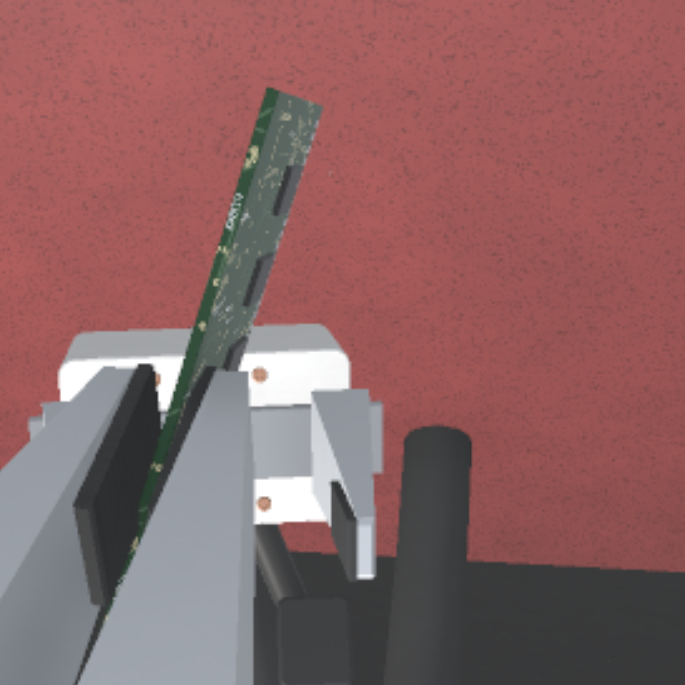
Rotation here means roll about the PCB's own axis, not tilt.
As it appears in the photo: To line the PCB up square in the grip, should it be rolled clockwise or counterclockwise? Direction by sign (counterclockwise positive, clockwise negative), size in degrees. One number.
18.1

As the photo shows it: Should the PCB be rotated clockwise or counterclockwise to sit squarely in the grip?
Counterclockwise

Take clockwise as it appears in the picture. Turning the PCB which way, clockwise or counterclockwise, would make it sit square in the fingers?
Counterclockwise

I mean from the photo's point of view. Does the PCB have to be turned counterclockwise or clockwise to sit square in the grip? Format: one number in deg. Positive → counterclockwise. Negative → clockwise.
18.1
